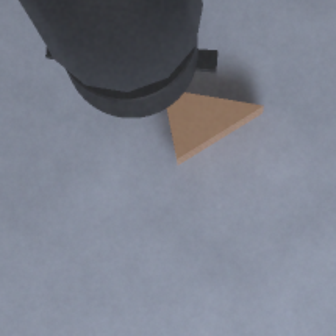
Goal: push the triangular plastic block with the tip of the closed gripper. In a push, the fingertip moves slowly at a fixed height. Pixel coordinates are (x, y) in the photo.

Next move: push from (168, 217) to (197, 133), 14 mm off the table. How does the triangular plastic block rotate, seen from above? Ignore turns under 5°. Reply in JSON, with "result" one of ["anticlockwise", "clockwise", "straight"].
{"result": "clockwise"}
